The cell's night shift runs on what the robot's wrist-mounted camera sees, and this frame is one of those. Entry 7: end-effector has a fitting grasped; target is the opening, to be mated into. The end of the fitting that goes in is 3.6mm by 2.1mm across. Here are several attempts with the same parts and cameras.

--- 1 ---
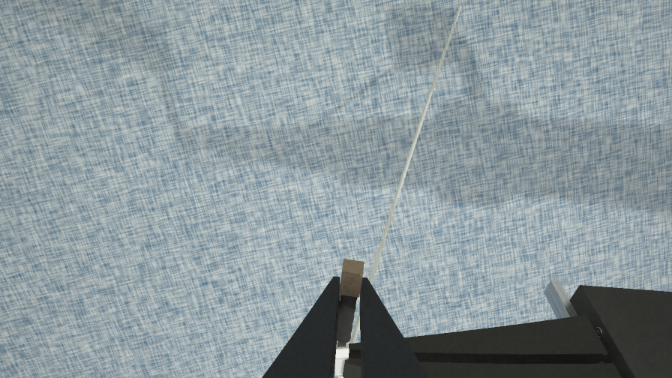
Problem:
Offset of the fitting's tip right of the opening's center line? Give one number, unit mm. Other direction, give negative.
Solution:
0

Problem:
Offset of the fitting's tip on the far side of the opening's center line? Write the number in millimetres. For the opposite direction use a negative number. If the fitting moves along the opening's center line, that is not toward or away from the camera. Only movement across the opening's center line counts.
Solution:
-1

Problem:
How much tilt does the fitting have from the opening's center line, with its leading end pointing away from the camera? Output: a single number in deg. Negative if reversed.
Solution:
-2
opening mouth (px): (341, 344)
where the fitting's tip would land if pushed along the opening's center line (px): (341, 346)

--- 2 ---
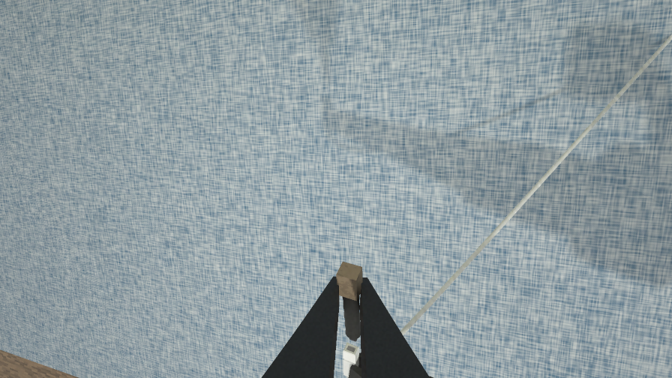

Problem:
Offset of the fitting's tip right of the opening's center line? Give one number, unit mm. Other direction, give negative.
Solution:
1

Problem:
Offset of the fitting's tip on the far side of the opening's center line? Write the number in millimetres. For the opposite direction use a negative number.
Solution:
0

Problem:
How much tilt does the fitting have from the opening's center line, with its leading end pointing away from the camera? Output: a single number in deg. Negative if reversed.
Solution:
2
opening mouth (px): (351, 348)
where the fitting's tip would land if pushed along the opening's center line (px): (353, 348)
